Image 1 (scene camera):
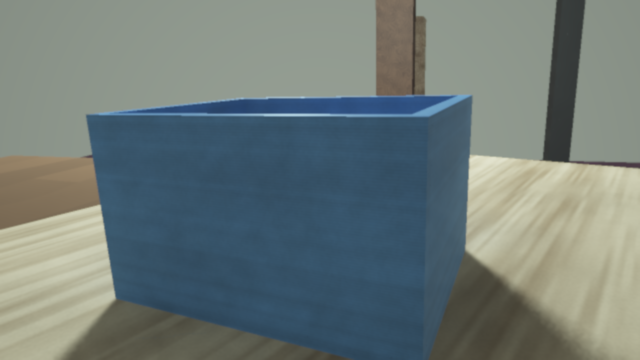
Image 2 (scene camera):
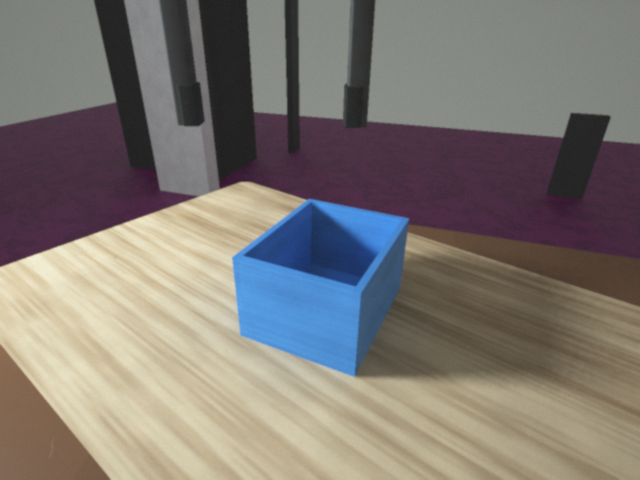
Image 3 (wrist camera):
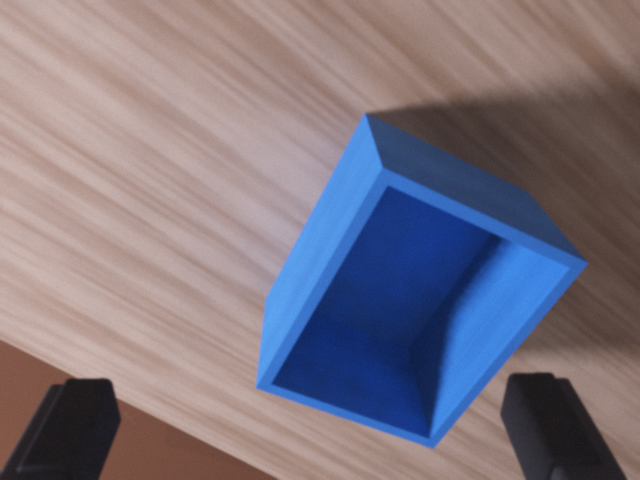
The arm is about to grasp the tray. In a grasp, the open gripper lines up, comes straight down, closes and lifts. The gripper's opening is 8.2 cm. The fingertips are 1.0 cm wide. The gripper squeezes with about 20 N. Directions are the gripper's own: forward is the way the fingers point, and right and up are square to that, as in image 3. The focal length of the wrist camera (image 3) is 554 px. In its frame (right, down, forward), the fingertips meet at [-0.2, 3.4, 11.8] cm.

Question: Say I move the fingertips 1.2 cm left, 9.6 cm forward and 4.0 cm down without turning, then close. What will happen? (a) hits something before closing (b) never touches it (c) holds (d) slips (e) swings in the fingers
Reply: c
